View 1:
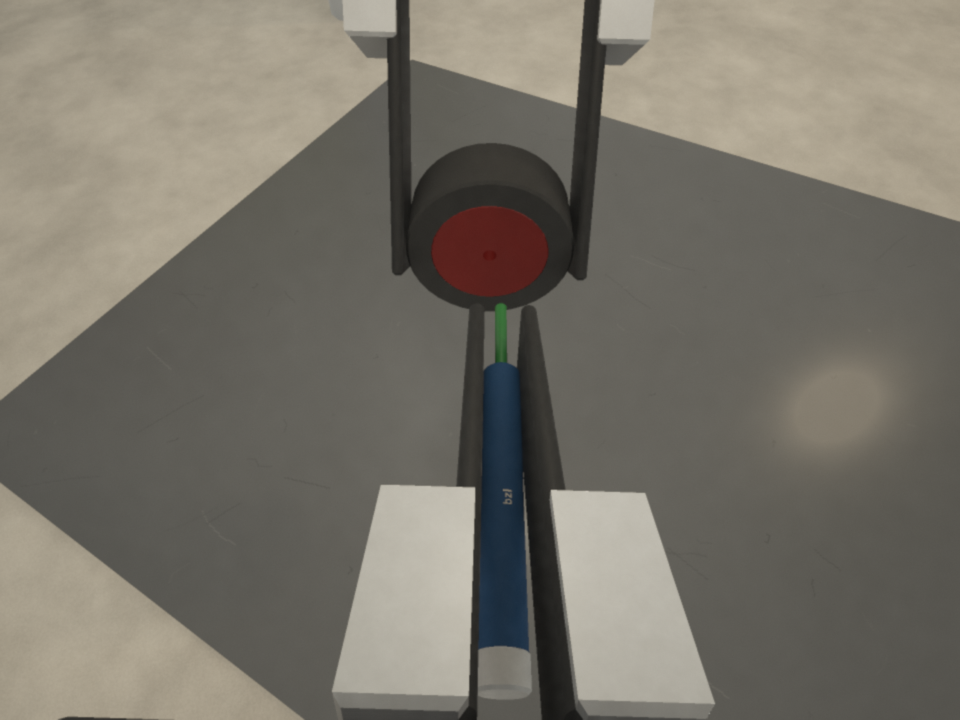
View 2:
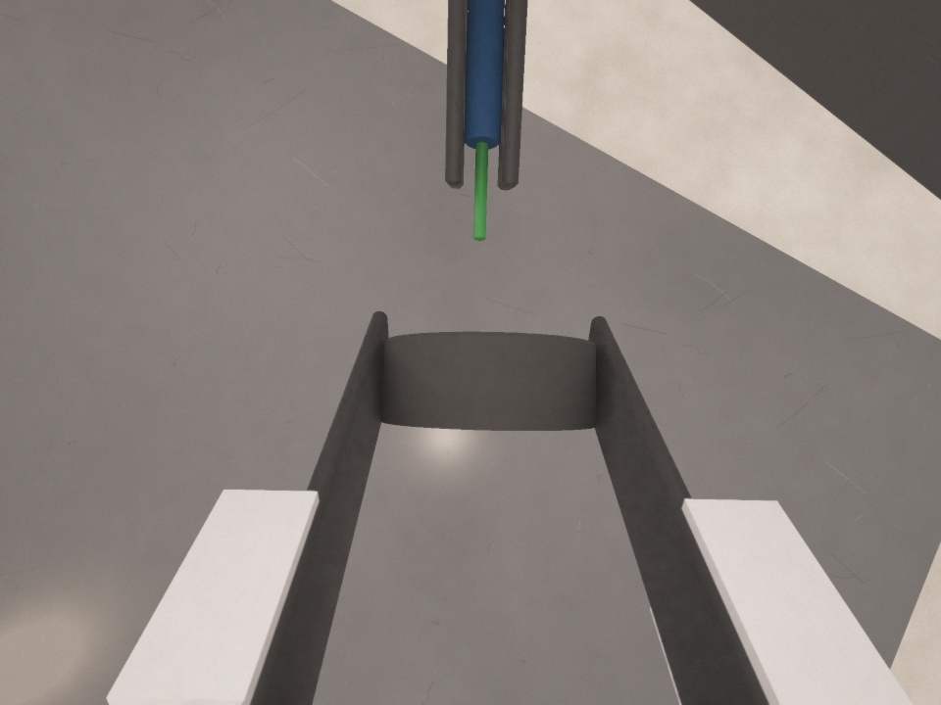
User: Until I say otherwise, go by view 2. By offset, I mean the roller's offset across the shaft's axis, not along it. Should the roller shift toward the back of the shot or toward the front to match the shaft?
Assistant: Toward the front
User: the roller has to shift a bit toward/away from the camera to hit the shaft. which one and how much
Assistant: toward, 2.2 mm
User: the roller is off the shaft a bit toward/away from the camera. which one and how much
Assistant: away, 2.2 mm
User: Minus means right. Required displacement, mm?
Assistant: 3.3 mm
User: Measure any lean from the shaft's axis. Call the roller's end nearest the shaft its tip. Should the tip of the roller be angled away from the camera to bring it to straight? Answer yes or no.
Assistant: no
